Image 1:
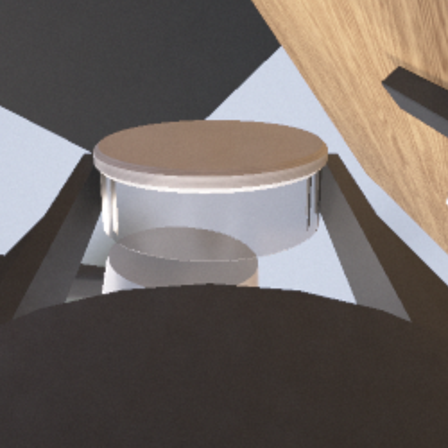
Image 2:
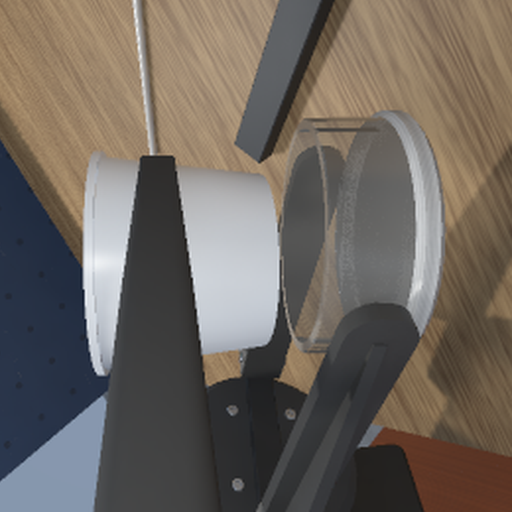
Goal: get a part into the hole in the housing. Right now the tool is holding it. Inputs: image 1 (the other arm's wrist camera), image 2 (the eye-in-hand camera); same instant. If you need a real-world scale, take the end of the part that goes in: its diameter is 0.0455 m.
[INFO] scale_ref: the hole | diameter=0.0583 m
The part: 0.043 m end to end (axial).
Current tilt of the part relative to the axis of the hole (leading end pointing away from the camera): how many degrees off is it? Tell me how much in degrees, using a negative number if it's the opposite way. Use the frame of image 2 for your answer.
5

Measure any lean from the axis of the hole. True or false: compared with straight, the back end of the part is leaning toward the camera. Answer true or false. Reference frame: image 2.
true

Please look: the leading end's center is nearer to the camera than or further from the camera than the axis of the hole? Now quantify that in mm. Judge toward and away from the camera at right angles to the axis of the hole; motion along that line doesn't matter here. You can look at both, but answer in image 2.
nearer, 6 mm

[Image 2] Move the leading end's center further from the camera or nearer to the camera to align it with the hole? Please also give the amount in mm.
further, 6 mm

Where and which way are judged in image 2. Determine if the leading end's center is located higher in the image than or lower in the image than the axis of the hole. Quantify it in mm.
lower, 6 mm

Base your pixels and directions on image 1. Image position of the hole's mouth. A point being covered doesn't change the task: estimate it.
(211, 218)

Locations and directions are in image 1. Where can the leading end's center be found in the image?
(183, 256)

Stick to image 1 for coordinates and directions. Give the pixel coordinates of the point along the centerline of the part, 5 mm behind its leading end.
(182, 270)

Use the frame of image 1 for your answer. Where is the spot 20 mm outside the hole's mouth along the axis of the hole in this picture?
(211, 279)

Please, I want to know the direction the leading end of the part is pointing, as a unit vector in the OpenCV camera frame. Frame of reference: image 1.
[0.06, -0.94, -0.33]

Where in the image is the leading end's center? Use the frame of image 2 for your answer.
(259, 259)

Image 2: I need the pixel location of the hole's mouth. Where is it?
(299, 236)

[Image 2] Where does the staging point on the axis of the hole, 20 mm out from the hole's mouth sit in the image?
(226, 236)

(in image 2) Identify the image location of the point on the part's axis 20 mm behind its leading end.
(184, 261)

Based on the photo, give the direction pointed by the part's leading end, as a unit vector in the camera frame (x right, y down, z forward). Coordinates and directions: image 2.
[1.00, -0.02, 0.00]

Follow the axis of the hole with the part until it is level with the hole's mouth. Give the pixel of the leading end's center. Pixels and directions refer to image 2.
(303, 259)

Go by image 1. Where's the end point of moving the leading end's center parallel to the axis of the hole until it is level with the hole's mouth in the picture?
(182, 220)

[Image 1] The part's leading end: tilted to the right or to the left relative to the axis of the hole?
right
